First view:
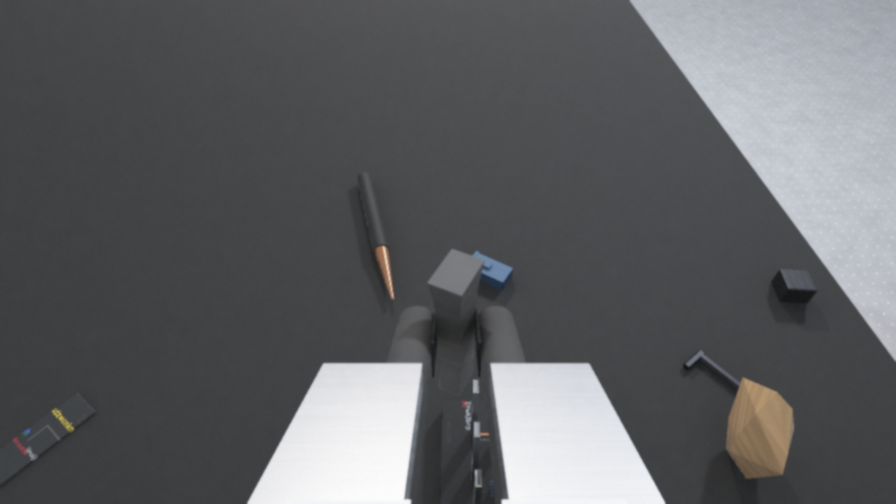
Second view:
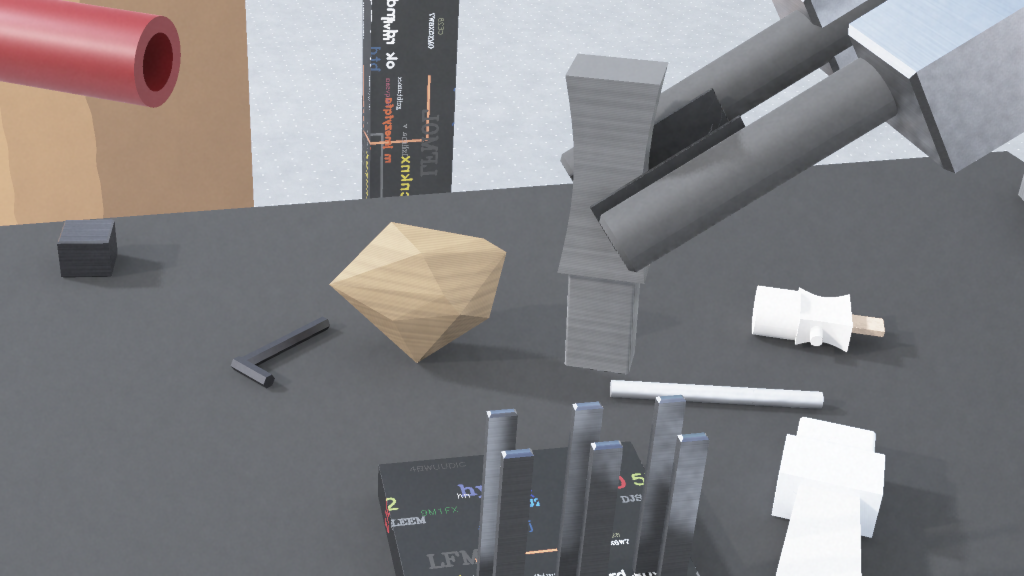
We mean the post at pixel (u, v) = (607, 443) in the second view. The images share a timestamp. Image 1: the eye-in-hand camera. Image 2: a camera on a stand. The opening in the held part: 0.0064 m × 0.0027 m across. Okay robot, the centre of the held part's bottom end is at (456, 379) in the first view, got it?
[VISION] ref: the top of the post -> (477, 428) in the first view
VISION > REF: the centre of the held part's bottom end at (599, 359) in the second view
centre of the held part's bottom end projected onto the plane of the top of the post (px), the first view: (456, 412)
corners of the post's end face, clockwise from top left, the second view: (594, 442), (618, 440), (619, 443), (596, 446)
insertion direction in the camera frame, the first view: [0.00, 0.68, 0.73]
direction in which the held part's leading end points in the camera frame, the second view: [-0.02, 0.87, 0.50]
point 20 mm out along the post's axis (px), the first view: (478, 403)
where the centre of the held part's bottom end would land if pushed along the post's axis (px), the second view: (587, 470)

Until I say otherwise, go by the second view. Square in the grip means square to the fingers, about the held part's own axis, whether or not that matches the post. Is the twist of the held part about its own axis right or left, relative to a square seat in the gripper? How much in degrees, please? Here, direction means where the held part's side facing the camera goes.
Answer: left, 26 degrees

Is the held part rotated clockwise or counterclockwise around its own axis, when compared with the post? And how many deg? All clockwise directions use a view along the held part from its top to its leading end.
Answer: clockwise, 26 degrees

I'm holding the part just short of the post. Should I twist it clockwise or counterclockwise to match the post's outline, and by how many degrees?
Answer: Counterclockwise, 26 degrees.
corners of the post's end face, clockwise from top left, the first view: (475, 422), (478, 422), (478, 434), (475, 434)
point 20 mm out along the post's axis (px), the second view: (617, 356)
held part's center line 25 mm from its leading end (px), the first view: (456, 336)

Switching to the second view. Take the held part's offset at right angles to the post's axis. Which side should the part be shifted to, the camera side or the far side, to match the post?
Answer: The far side, 9.5 mm.

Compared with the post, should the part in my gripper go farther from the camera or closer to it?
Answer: It should go farther from the camera.

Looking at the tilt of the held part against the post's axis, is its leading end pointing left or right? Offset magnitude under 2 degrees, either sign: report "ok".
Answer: right

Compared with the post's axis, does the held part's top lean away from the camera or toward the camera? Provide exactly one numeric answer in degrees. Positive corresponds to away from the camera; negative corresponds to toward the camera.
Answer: -1

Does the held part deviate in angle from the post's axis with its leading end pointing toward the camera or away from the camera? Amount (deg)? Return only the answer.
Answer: away, 1 degree

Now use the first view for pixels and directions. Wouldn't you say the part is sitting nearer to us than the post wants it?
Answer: No

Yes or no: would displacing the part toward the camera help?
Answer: Yes

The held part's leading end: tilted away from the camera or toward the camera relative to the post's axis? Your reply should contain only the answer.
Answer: toward

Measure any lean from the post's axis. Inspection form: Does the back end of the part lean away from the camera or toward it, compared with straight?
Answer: The back end leans 3° away from the camera.
